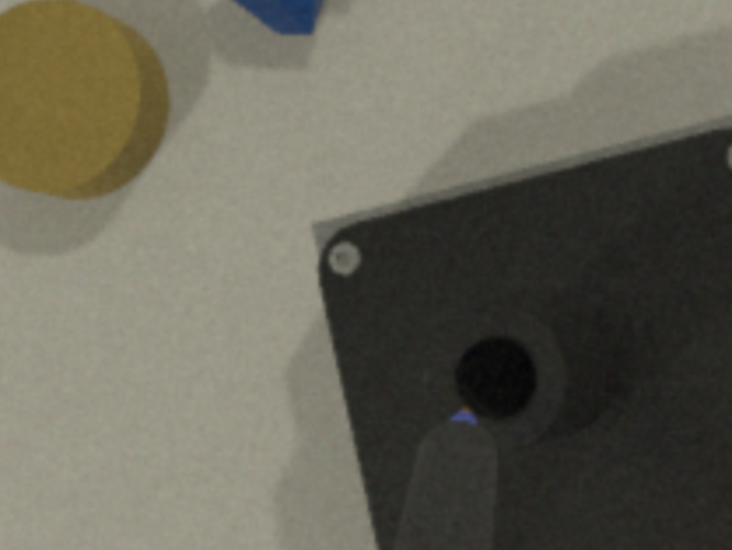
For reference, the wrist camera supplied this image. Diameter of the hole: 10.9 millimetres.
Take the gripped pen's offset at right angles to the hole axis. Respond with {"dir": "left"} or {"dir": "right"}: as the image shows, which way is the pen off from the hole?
{"dir": "left"}
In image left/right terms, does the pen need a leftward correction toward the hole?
No
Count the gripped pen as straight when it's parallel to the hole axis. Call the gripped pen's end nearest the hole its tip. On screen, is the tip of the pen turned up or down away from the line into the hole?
up
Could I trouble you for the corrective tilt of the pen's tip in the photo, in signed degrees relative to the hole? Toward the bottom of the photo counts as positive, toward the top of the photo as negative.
+13°
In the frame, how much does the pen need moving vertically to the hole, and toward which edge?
4.0 mm, toward the top edge
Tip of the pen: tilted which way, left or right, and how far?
11° to the left
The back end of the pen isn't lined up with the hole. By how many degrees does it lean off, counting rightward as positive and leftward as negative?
+11°
